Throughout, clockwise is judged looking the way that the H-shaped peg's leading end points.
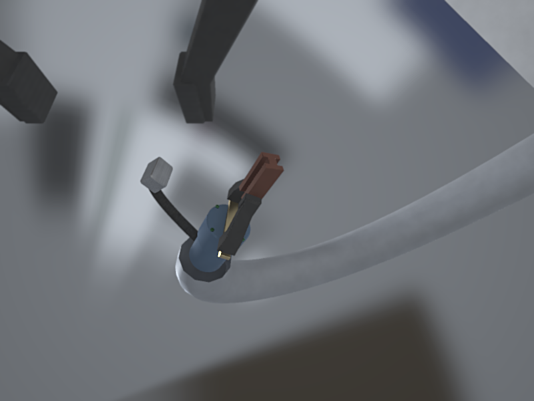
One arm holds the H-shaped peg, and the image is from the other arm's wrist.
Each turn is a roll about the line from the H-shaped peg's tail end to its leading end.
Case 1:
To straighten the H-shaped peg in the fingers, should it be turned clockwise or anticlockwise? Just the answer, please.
Anticlockwise
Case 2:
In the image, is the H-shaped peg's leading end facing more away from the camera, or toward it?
Toward
